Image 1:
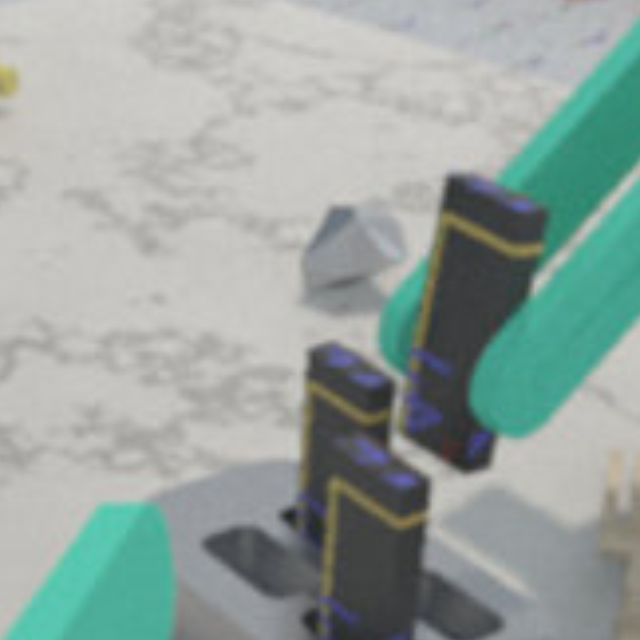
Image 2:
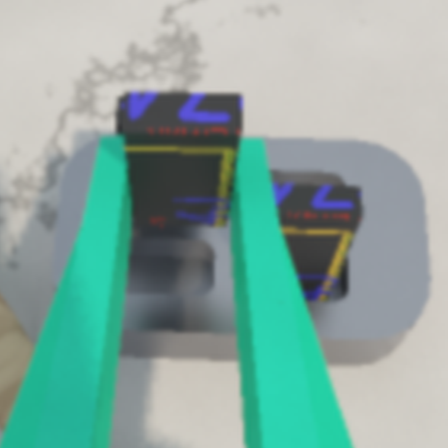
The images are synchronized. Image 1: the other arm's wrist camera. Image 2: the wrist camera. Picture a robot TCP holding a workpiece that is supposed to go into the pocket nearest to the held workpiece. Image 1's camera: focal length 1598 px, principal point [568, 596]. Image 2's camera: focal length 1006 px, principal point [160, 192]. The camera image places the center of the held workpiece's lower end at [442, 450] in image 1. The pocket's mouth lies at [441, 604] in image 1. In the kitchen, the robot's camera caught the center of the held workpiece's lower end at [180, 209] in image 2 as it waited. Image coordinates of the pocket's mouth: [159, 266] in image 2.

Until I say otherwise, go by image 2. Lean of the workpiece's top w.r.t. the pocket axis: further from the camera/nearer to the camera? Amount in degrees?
nearer, 6.9°
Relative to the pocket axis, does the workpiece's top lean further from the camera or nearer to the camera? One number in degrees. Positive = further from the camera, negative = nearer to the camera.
-6.9
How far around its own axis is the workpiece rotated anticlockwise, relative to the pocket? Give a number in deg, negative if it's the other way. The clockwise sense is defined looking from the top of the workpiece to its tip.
1.3
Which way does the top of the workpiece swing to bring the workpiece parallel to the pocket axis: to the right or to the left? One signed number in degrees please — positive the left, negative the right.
-0.3
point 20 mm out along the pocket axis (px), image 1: [455, 490]
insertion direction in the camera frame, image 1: [-0.15, 0.82, 0.55]
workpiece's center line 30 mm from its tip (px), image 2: [181, 137]
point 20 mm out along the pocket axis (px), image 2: [158, 220]
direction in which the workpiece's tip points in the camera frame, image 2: [0.01, 0.33, 0.94]
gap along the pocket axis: 24.8 mm
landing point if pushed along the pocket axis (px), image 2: [179, 267]
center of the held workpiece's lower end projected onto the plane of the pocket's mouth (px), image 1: [425, 593]
